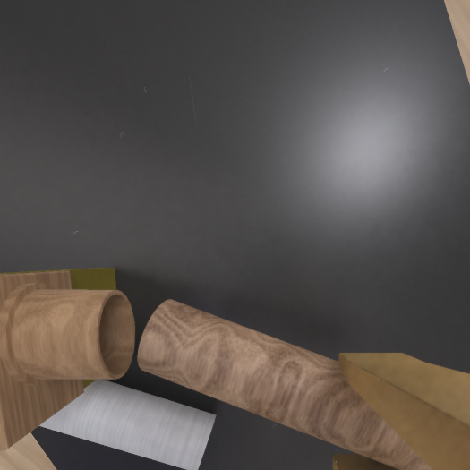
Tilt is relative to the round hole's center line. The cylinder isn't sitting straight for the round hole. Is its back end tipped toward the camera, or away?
Toward
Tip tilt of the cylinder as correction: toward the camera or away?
As correction, the tip should be tilted 5° toward the camera.
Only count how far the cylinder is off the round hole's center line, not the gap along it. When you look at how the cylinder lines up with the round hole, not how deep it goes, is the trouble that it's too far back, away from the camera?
Yes
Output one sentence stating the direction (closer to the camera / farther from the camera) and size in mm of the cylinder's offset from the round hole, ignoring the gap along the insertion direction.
The cylinder is 1.3 mm farther from the camera.
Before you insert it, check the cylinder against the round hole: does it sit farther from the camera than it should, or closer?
Farther
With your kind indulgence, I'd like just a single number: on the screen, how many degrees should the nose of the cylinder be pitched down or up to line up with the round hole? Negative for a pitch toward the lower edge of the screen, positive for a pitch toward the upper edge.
-20°
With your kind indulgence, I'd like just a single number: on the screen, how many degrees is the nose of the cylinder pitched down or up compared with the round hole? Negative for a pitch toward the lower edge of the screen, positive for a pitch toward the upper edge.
+20°
